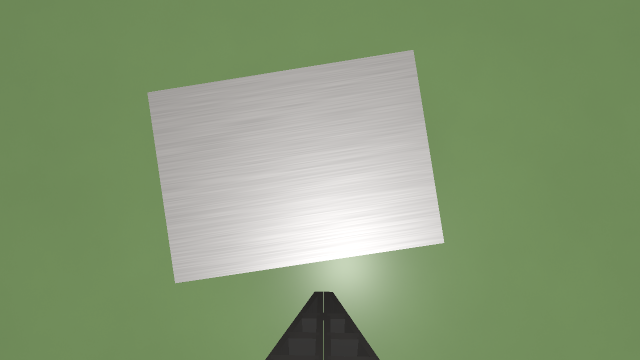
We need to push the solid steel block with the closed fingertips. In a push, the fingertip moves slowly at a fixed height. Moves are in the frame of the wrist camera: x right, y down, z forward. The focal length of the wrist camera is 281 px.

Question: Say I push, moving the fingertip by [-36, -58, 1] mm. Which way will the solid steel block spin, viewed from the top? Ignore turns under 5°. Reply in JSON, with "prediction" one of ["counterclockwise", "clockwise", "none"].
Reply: {"prediction": "clockwise"}

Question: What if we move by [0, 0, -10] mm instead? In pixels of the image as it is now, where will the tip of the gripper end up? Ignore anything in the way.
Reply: [323, 308]

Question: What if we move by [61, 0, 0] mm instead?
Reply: [451, 298]

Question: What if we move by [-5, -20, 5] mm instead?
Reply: [314, 255]
